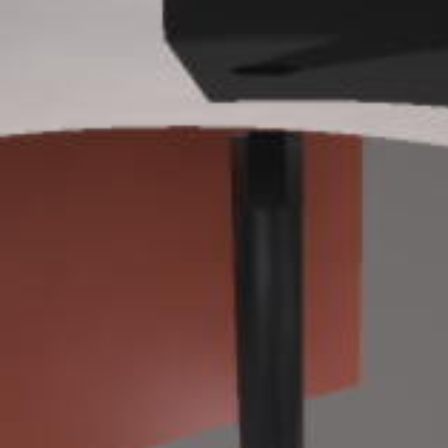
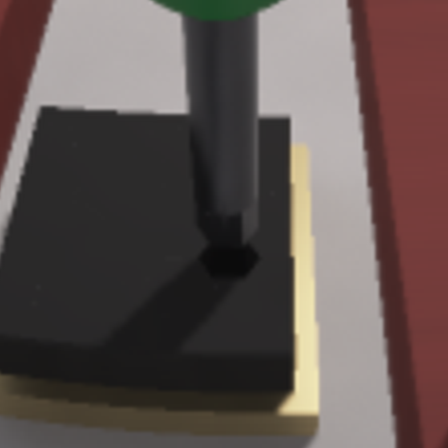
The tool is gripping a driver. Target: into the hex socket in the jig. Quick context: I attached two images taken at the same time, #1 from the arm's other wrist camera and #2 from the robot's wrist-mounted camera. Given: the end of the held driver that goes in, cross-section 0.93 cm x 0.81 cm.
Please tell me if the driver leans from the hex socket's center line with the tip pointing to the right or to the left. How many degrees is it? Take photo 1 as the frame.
0°

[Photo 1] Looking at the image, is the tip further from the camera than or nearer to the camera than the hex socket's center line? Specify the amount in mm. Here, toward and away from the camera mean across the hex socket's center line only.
0 mm

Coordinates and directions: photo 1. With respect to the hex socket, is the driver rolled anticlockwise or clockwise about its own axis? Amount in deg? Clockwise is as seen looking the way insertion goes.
0°

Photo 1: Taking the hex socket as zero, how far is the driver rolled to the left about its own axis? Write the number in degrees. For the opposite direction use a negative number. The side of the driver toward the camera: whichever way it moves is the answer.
0

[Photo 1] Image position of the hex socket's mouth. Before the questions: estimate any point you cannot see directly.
[265, 70]

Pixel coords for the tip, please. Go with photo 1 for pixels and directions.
[266, 133]

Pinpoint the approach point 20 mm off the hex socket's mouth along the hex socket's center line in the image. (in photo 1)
[267, 219]

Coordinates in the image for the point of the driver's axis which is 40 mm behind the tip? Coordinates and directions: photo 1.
[271, 421]

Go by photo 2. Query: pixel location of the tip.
[227, 228]

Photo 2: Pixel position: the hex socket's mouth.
[229, 257]

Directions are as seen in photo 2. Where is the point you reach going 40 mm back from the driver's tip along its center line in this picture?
[220, 47]

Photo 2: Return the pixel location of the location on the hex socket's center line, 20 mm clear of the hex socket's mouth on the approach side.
[226, 184]

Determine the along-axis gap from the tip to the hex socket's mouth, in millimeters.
9 mm

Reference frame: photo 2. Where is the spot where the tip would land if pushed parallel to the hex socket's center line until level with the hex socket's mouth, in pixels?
[229, 257]

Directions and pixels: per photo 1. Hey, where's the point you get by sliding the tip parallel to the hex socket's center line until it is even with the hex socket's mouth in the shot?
[265, 70]
